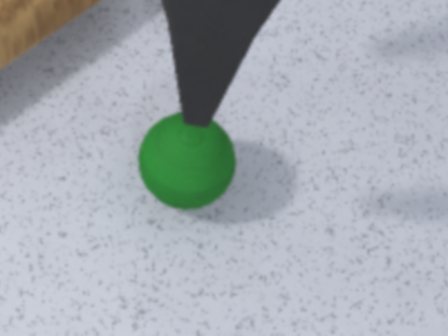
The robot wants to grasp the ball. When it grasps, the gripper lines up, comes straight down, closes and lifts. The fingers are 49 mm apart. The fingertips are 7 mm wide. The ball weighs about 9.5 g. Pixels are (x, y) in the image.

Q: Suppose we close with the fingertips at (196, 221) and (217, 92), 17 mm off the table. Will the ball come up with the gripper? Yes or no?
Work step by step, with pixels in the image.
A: Way in: clear.
The fingers overlap it by 14 mm from their tips.
Width at the pads: 29 mm
Once gripped, the pads press on it about 20° from head-on.
Weight: about 9.5 g
Center of mass: (186, 160), 6 mm horizontally from the middle of where it's gripped
The pads can hold that.
Answer: Yes
